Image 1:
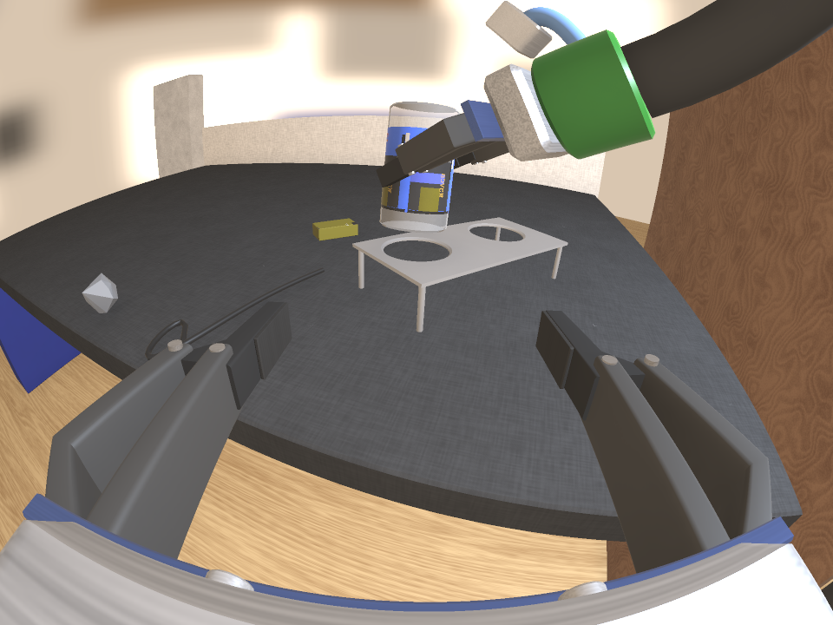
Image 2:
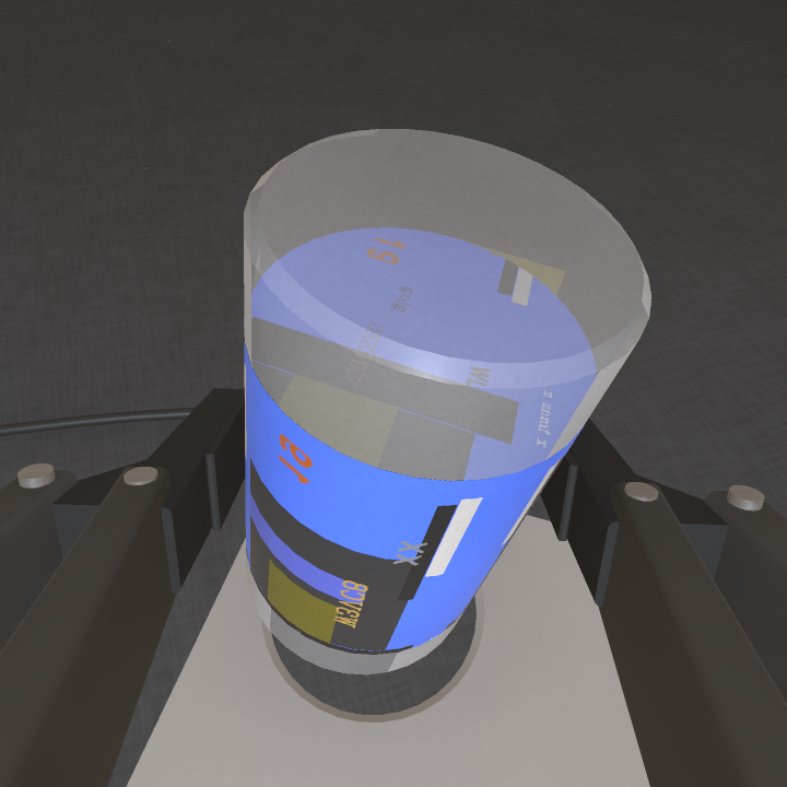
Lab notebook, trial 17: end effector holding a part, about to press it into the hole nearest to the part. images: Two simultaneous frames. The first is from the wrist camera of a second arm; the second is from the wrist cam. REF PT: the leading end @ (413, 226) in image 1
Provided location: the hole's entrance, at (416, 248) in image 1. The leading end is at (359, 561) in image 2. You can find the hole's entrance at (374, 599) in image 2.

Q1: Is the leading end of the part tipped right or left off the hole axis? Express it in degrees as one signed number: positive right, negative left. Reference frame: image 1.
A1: -2.7

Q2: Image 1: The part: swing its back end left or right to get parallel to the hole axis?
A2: left
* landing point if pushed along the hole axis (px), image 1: (411, 248)

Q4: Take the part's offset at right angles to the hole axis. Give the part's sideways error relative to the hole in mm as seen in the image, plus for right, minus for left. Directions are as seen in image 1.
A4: -4.1 mm

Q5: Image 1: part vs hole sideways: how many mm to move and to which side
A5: 4.1 mm, right

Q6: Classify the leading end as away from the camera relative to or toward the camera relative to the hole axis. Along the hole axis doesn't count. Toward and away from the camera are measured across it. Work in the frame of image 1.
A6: toward
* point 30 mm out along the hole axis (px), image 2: (377, 551)
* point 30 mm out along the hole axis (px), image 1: (418, 214)
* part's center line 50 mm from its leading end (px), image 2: (393, 444)
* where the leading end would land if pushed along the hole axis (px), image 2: (358, 592)
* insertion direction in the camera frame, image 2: [-0.05, 0.64, 0.77]

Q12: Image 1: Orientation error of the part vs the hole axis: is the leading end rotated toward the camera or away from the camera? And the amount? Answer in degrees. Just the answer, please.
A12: toward, 6.7 degrees

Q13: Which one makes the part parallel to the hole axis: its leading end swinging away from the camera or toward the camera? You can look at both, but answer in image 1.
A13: away
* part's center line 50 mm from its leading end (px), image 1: (418, 167)
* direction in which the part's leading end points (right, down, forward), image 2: [-0.17, 0.66, 0.74]
